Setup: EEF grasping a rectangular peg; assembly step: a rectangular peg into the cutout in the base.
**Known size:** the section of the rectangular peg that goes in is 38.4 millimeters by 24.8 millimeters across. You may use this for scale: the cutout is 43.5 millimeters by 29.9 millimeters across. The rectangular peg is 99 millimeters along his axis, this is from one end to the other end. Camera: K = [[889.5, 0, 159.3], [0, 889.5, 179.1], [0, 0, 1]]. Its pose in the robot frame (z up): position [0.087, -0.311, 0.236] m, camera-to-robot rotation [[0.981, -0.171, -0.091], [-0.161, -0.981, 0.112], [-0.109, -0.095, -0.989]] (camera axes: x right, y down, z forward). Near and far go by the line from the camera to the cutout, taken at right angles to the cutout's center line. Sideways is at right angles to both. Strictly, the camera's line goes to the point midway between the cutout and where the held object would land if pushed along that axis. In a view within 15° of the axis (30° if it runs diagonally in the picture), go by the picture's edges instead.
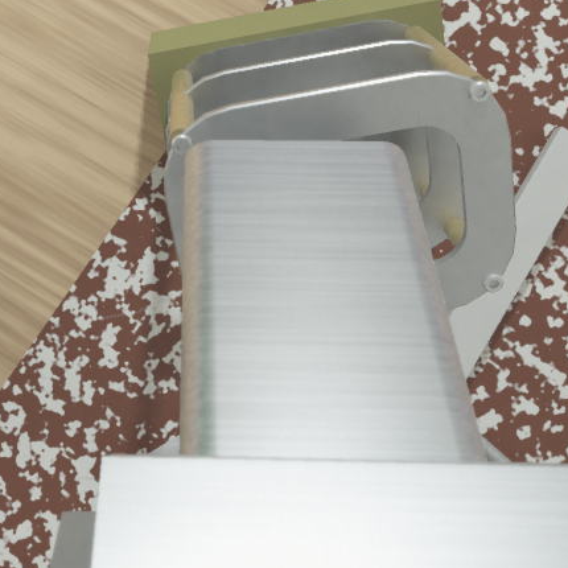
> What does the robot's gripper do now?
Swing the rectangular peg's rear end 8° to the right and 19° nearer to the camera, pivoting on its tip. Roll it 11° anticlockwise, as seen from its rear end. Shift the rectangular peg 9.6 mm to the right and 13.4 mm further from the camera. Then slide it straight in.

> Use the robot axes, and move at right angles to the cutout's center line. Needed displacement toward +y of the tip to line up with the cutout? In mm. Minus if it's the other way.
-10.0

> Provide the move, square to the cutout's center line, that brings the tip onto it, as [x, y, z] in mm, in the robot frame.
[12.1, -10.0, -5.1]

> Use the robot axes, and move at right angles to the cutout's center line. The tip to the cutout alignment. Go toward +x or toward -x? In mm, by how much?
+x, 12.1 mm

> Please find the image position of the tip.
(291, 194)

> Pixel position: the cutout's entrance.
(352, 210)

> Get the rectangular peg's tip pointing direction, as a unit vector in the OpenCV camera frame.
[0.03, -0.66, 0.75]

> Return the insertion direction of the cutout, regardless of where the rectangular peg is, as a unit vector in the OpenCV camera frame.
[0.02, -0.36, 0.93]

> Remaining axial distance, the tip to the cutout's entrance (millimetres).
13.1 mm

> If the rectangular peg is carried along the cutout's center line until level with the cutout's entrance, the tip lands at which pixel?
(283, 168)

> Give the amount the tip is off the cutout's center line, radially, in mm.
16.5 mm
